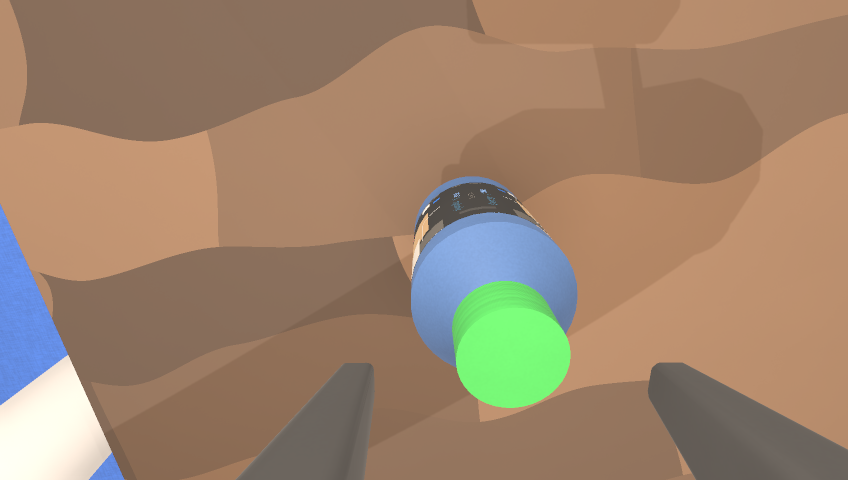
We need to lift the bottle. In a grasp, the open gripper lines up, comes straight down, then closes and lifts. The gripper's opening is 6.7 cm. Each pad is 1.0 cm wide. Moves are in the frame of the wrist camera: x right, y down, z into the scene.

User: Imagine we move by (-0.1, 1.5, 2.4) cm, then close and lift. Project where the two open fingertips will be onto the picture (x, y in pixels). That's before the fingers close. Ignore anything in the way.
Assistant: (380, 408) and (607, 408)

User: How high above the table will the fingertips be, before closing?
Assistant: 9.3 cm

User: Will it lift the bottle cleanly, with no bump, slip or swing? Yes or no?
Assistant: No

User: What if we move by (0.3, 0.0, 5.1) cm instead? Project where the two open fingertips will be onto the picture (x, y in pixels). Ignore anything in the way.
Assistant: (397, 337) and (588, 337)

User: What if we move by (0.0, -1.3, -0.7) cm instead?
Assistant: (371, 333) and (663, 333)

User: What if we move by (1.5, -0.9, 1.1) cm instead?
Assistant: (433, 336) and (685, 335)
